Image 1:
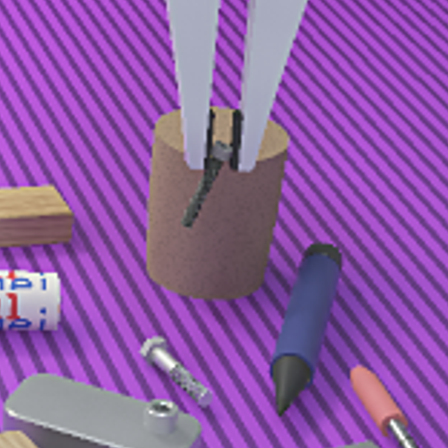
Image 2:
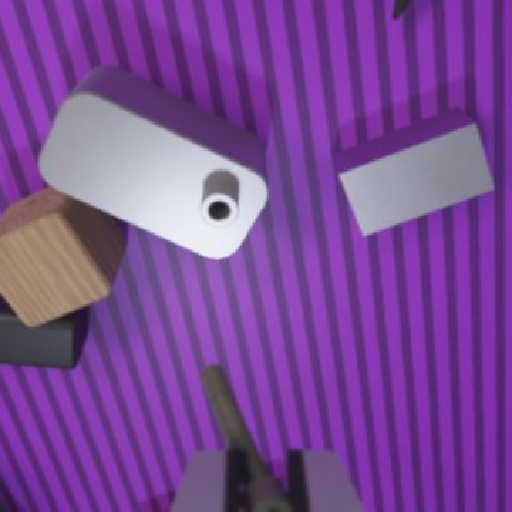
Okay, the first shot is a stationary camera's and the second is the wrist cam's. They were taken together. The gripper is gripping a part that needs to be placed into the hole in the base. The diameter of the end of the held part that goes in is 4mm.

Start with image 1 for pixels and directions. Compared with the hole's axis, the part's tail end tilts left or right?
right
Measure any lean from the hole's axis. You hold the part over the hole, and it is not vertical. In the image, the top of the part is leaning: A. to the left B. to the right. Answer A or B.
B
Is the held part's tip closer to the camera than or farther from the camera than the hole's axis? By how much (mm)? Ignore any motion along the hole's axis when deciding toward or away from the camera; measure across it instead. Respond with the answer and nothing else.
farther, 2 mm
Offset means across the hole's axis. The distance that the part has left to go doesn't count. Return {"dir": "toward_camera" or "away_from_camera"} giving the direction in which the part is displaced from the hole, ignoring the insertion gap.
{"dir": "away_from_camera"}
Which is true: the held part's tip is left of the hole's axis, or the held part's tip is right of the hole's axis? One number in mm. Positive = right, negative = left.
+1
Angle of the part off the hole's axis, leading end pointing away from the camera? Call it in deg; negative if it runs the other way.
-5
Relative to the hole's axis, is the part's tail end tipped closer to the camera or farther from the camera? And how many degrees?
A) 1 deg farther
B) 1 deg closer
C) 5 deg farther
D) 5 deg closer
C
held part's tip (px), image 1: (185, 225)
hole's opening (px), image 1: (162, 407)
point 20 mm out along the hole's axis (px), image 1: (169, 351)
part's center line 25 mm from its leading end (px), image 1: (220, 154)
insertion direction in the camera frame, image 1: [-0.04, 0.90, 0.43]
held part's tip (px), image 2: (211, 372)
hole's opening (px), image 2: (219, 211)
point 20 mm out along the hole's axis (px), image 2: (216, 250)
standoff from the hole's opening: 63 mm
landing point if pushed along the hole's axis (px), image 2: (222, 203)
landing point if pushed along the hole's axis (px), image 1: (164, 403)
